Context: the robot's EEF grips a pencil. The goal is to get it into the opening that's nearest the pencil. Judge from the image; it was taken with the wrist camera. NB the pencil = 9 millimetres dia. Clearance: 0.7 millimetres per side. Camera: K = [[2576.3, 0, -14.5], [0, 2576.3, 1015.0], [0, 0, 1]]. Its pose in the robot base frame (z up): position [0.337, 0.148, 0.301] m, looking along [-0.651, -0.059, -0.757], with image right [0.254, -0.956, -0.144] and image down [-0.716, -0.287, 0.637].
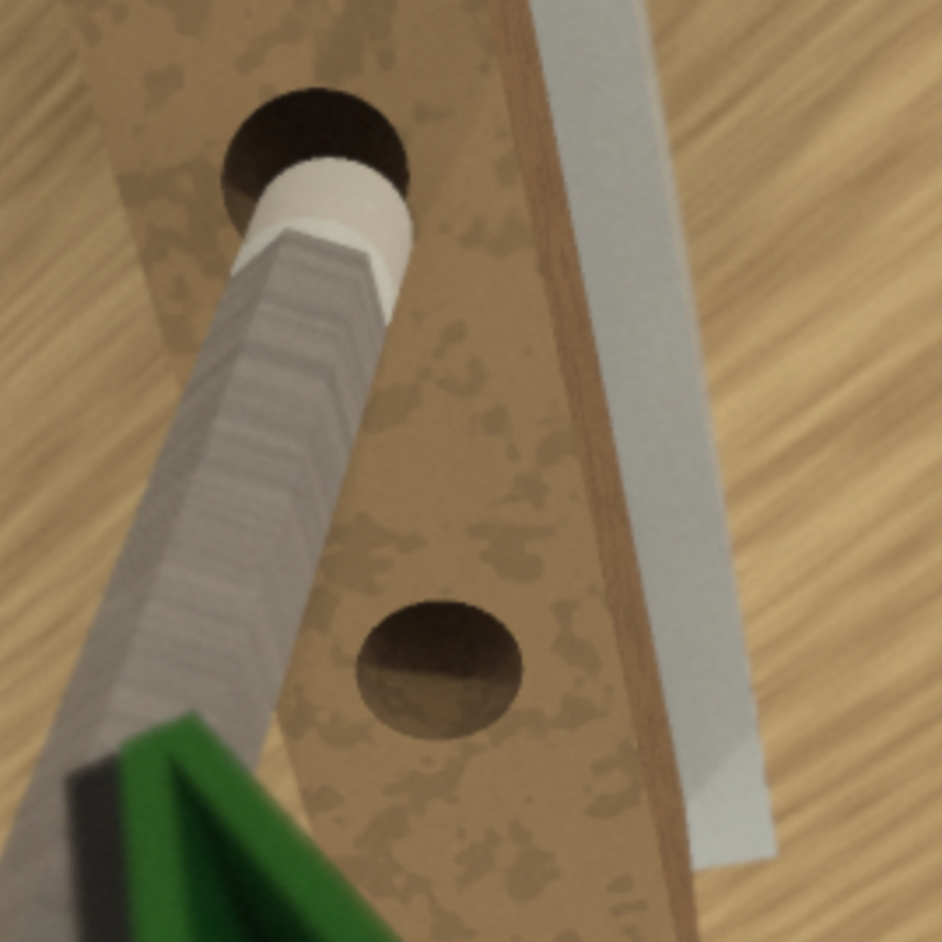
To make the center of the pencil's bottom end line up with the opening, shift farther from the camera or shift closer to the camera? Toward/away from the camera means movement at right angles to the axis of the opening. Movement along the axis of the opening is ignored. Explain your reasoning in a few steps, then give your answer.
Leading end at x=334, y=226, opening at x=314, y=180
Gap along the axis ≈ 0.6 mm
Pushed straight in, it lands at x=335, y=222
Its miss has a component of 39.7 px farther from the camera
Scale that way ≈ 17.35 px/mm
Offset = 39.7 / 17.35 = 2.3 mm
Answer: closer
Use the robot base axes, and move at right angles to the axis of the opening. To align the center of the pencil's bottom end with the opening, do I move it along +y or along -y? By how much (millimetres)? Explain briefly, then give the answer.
Move right ≈ -1.4 mm, along [0.23, -0.97, 0.00]
Move farther from the camera ≈ -2.3 mm, along [-0.97, -0.23, 0.00]
y: -1.4 × -0.97 + -2.3 × -0.23 = 1.9 mm
Answer: +y, 1.9 mm
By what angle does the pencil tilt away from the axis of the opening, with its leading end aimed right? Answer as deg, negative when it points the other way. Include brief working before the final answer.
Leading end at x=334, y=226
30 mm back along its center line: x=235, y=512
If it were straight, that would be at x=308, y=483
The difference has a component of 69.1 px left
At about 21.05 px/mm, that's 69.1 / 21.05 = 3.3 mm
Its tail end leans asin(3.3 / 30) = 6° that way, so its leading end points right
Answer: 6
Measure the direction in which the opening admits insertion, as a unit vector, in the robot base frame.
[0.00, 0.00, -1.00]
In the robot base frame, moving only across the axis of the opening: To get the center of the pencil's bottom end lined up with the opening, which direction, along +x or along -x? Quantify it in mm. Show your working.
Move right ≈ -1.4 mm, along [0.23, -0.97, 0.00]
Move farther from the camera ≈ -2.3 mm, along [-0.97, -0.23, 0.00]
x: -1.4 × 0.23 + -2.3 × -0.97 = 1.9 mm
Answer: +x, 1.9 mm
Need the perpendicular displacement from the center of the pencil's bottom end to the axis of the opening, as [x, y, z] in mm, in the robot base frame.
[1.9, 1.9, 0.0]
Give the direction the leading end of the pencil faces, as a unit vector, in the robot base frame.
[0.09, -0.09, -0.99]
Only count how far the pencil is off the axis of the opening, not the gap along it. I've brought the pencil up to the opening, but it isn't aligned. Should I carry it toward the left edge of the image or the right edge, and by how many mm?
The left edge, 1.4 mm
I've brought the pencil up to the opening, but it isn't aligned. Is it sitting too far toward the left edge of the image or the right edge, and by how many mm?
The right edge, 1.4 mm
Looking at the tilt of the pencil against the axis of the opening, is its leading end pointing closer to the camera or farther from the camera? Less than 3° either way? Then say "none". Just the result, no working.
closer
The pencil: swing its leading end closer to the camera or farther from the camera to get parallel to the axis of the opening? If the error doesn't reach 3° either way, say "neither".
farther
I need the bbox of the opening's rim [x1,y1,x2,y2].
[222, 88, 408, 269]
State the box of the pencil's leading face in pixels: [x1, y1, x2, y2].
[273, 167, 396, 283]
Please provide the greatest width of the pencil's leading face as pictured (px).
124 px
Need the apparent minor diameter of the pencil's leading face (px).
115 px
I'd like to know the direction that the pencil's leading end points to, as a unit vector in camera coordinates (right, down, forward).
[0.25, -0.67, 0.70]
